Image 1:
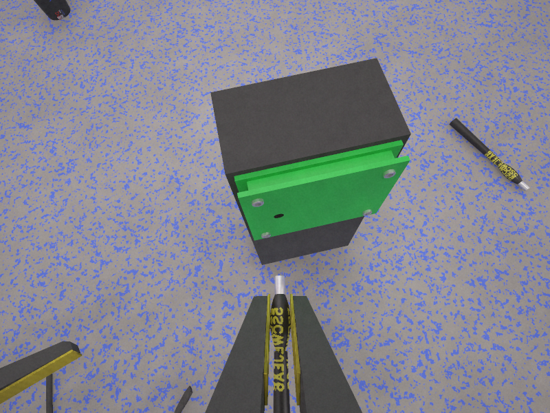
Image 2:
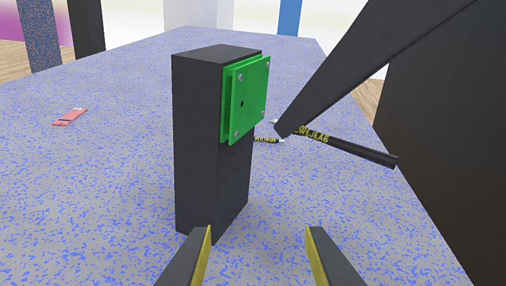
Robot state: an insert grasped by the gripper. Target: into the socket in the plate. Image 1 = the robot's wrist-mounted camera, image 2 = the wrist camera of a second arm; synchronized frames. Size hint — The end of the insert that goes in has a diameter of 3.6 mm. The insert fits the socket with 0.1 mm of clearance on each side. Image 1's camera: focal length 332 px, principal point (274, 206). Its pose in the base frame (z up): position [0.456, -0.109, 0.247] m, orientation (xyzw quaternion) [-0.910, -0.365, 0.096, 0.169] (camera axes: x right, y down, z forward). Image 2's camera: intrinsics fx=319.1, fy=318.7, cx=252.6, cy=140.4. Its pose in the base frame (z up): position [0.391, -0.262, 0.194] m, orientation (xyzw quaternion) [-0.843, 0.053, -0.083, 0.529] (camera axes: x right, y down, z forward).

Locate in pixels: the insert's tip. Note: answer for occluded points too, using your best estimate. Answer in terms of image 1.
(279, 276)

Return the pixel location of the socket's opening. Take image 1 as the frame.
(278, 216)

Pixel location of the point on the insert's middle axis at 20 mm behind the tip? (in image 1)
(280, 336)

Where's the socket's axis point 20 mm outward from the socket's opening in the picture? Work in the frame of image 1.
(291, 268)

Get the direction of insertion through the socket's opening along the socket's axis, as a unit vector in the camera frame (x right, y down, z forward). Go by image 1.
[-0.21, -0.90, 0.38]

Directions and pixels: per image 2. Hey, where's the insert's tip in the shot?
(271, 120)

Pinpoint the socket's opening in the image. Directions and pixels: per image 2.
(242, 103)

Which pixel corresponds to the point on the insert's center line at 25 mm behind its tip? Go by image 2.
(310, 133)

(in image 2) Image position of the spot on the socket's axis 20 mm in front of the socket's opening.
(272, 110)

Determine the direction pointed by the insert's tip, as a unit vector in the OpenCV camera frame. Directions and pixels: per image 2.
[-0.81, -0.33, 0.48]

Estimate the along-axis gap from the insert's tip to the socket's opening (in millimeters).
21

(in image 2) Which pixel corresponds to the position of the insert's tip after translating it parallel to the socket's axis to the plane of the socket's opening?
(238, 112)

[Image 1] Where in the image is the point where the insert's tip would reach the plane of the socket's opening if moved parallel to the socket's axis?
(267, 222)

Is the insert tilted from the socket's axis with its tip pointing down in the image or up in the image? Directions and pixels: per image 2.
Up

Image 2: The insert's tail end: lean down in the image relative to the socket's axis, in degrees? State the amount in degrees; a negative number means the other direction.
+5

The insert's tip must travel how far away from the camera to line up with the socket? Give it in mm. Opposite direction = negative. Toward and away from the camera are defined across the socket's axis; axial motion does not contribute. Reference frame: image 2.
+3

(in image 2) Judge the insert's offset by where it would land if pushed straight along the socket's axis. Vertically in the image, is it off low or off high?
Low

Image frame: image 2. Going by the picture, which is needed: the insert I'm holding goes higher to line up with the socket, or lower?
higher

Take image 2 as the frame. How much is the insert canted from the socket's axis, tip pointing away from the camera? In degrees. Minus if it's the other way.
+11

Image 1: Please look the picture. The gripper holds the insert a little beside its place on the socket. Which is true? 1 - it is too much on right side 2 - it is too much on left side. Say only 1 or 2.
2

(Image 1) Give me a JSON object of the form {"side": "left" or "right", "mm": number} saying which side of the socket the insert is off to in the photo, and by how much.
{"side": "left", "mm": 5}

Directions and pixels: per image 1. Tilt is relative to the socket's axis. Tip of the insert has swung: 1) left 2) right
2
